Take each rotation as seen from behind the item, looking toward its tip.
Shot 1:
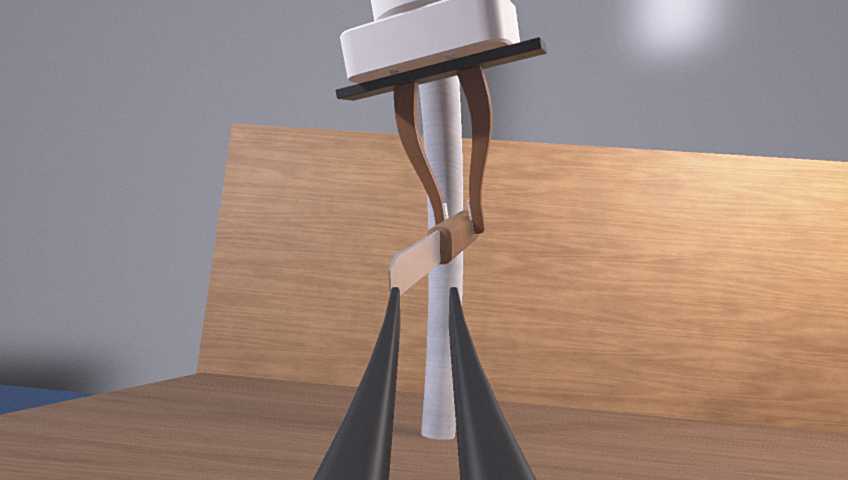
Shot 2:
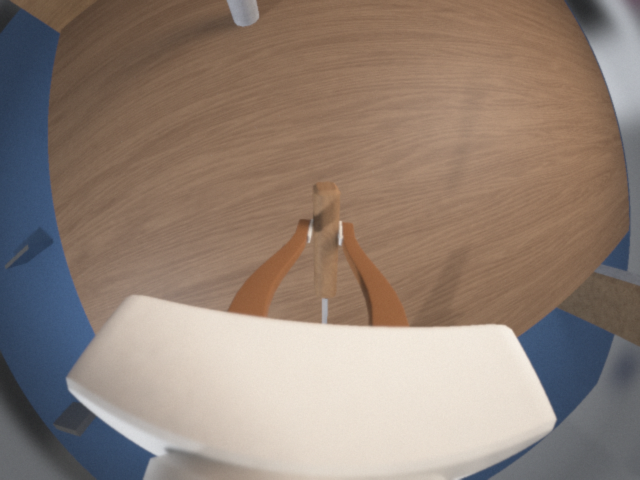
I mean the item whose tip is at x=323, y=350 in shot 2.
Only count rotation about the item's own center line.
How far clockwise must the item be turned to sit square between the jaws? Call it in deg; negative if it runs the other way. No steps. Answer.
8.5
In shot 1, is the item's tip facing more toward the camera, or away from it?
toward
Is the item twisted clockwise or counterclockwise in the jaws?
counterclockwise
